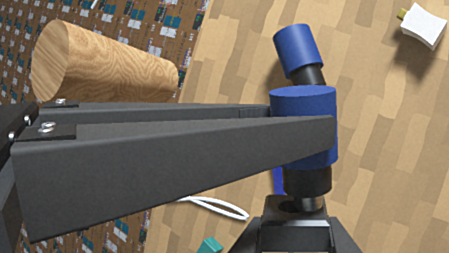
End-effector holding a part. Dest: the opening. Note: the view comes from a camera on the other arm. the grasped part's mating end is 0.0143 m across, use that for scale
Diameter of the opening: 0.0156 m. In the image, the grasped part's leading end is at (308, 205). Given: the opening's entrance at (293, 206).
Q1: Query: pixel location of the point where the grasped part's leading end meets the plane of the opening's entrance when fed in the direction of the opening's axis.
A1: (308, 210)

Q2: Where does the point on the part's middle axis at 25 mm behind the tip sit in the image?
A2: (306, 158)

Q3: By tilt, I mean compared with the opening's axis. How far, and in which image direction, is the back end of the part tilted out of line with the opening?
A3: 3° to the left

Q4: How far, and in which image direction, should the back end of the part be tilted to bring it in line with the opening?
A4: 3° to the right

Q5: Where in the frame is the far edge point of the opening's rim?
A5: (293, 199)

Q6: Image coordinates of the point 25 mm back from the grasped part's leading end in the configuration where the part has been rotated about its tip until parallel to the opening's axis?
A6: (309, 158)

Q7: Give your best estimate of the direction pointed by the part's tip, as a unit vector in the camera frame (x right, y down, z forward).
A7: [0.06, 0.97, 0.24]

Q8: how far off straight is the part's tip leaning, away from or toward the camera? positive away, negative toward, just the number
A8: +2°

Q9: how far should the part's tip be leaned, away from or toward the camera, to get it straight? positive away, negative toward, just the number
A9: -2°

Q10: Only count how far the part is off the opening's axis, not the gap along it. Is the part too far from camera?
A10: No

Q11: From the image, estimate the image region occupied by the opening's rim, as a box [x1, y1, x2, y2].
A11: [278, 199, 308, 212]
